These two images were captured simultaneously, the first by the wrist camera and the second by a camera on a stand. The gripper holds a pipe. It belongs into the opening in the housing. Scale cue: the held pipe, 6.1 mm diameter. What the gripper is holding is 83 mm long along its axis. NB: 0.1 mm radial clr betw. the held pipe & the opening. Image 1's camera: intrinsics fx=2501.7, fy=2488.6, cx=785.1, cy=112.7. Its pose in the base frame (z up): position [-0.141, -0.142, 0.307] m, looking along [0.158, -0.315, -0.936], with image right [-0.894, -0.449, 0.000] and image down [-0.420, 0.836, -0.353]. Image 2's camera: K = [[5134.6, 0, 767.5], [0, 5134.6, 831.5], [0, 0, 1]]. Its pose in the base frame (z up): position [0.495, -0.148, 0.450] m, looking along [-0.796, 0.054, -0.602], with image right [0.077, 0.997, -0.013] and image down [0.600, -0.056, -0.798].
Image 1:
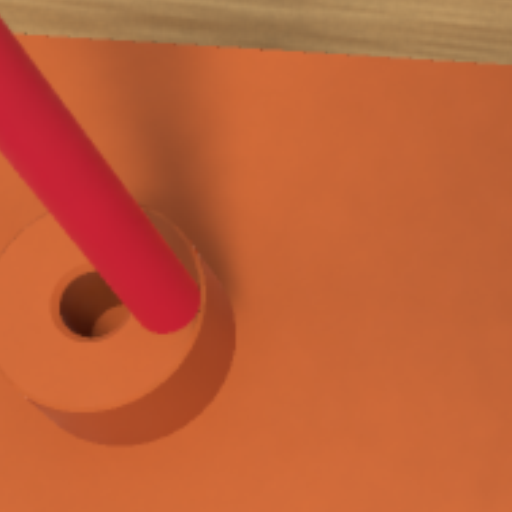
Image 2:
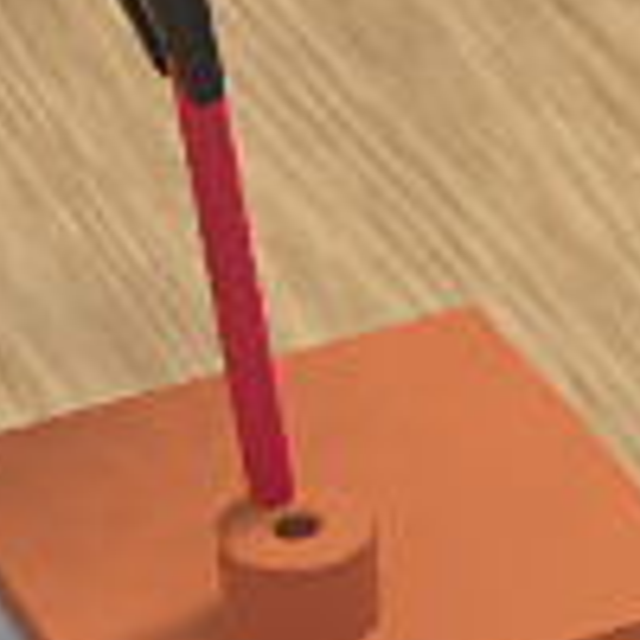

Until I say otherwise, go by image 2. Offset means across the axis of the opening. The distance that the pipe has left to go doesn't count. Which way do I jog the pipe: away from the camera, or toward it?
toward
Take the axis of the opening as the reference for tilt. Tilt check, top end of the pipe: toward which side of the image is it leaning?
Left
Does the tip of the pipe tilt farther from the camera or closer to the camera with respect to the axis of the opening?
Farther
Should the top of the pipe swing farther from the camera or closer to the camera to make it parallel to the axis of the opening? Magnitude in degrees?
7° farther
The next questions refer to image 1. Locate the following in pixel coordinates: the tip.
(167, 302)
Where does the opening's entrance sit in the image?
(92, 302)
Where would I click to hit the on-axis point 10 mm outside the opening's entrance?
(62, 270)
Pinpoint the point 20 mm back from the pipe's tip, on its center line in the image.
(95, 209)
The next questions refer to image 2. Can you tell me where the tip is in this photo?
(272, 493)
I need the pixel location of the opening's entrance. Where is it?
(295, 523)
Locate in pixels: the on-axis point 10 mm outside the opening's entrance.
(290, 457)
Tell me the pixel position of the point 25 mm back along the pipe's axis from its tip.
(244, 342)
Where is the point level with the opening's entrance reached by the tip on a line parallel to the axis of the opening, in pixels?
(272, 497)
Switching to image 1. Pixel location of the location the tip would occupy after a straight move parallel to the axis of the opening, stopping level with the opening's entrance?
(169, 304)
